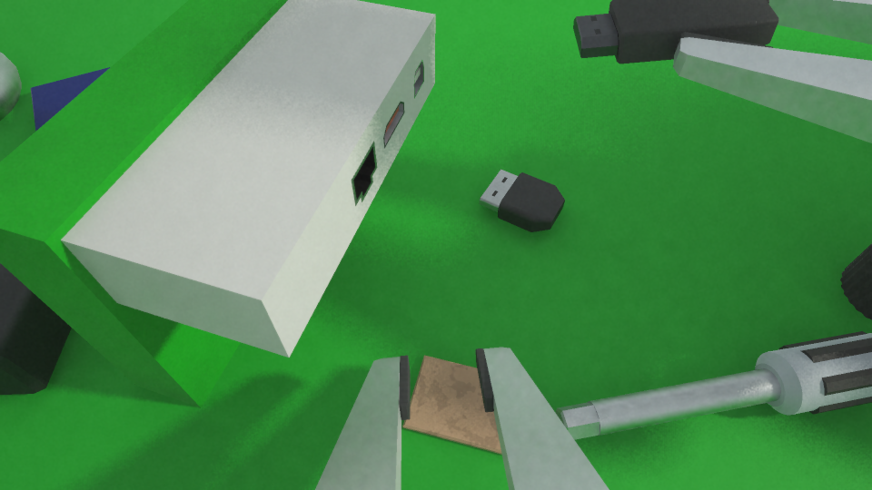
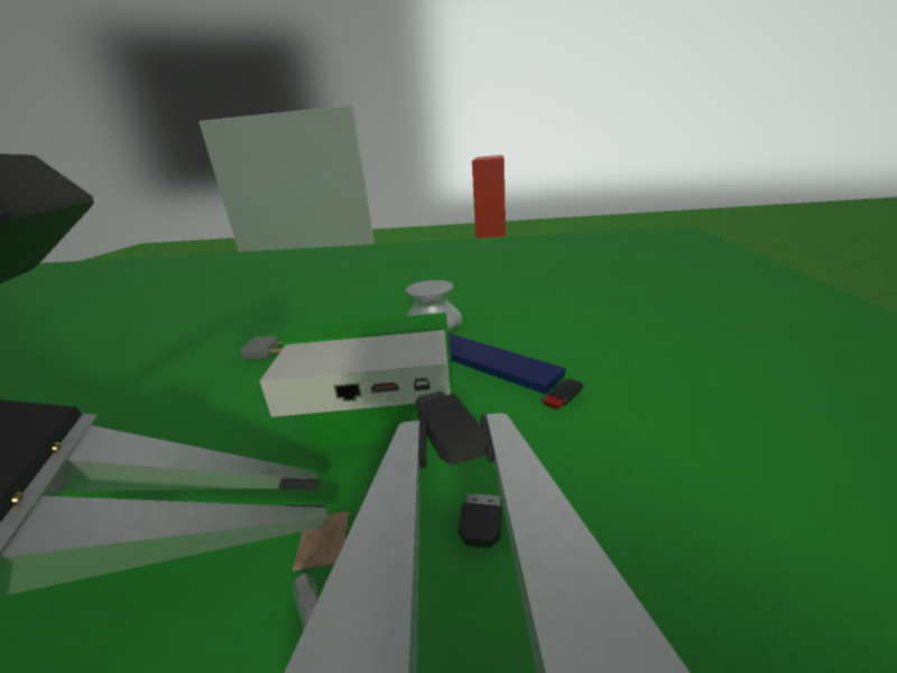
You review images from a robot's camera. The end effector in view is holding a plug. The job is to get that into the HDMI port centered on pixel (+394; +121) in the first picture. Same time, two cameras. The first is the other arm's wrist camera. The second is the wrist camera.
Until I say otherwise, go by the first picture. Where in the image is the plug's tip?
[577, 34]

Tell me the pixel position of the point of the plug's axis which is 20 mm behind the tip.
[658, 27]

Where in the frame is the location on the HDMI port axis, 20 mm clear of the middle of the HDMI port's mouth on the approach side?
[466, 137]

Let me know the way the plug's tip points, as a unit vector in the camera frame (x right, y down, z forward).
[-0.99, 0.05, 0.10]

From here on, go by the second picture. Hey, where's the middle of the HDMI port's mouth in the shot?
[384, 387]

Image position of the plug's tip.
[430, 397]

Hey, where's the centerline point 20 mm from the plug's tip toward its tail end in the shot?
[444, 418]

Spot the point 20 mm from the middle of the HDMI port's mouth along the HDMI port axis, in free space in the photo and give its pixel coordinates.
[381, 408]

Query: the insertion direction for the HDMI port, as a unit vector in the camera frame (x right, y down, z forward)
[-0.05, -0.42, 0.90]

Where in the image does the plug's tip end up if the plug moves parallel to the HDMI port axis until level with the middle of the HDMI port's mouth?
[429, 354]

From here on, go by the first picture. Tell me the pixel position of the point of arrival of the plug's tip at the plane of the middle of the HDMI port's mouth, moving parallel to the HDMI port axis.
[425, 7]

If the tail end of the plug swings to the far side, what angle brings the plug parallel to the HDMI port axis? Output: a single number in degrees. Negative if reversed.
-10

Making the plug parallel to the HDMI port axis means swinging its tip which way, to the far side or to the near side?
Far side

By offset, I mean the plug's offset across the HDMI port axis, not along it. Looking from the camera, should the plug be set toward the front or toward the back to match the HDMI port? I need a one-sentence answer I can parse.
It should be set toward the front.

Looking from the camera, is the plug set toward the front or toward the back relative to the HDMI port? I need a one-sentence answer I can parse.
It is set toward the back.

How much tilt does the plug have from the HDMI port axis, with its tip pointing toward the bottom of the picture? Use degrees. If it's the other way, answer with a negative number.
15

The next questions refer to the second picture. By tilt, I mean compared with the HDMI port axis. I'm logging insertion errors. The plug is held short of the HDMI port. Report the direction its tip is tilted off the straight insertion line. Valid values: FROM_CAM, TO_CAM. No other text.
FROM_CAM

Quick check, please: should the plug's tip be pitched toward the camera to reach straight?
Yes
